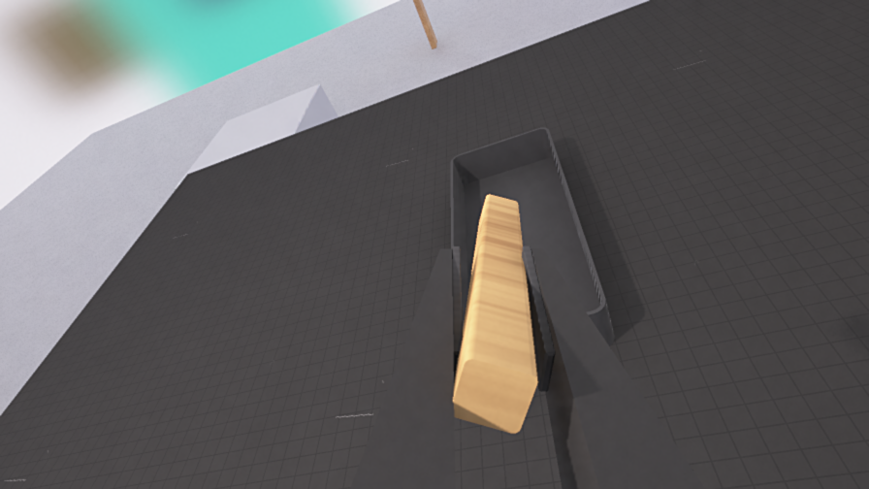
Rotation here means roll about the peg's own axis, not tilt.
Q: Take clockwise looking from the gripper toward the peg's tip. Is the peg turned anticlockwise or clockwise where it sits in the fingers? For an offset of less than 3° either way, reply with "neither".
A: Clockwise
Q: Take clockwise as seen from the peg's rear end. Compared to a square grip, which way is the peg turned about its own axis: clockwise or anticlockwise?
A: Clockwise
